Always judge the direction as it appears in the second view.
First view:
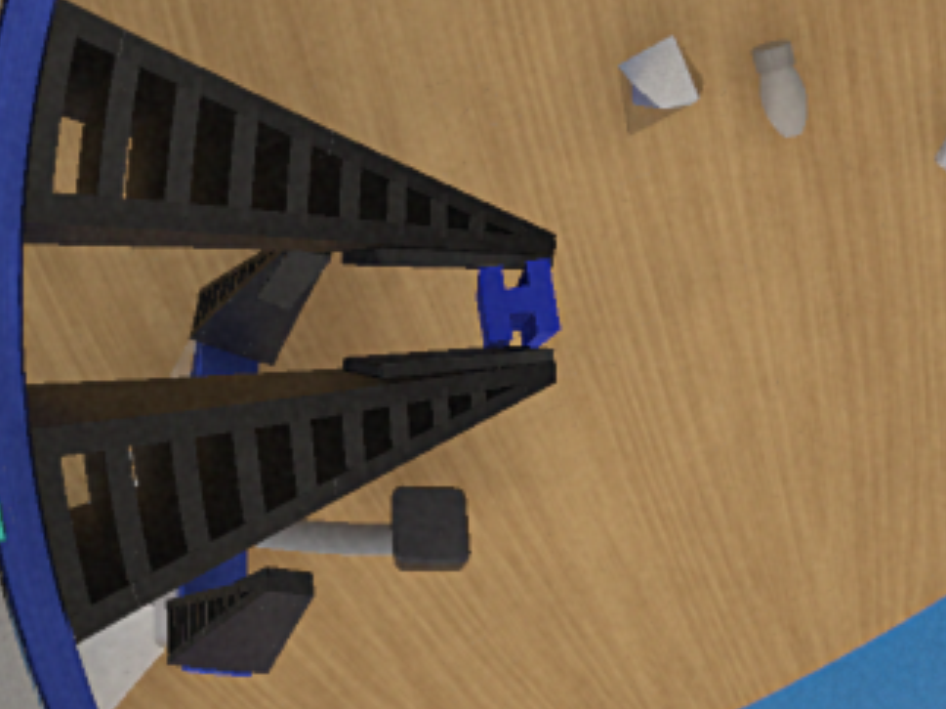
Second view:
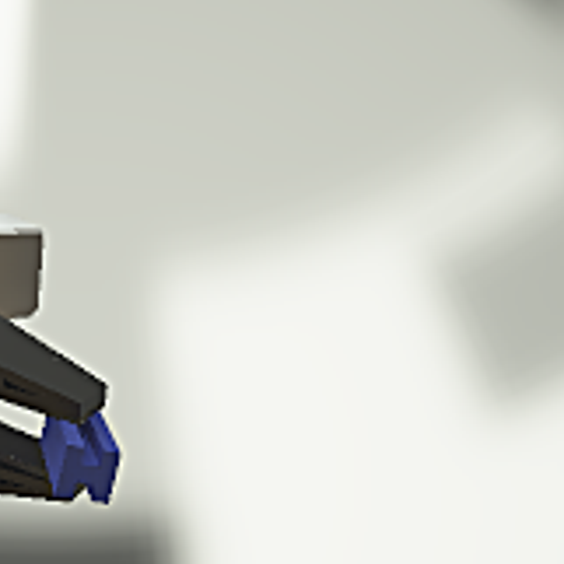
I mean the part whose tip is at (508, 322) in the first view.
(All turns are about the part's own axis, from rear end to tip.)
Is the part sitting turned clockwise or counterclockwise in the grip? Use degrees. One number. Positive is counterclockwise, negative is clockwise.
-8.7

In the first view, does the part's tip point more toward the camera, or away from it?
Away
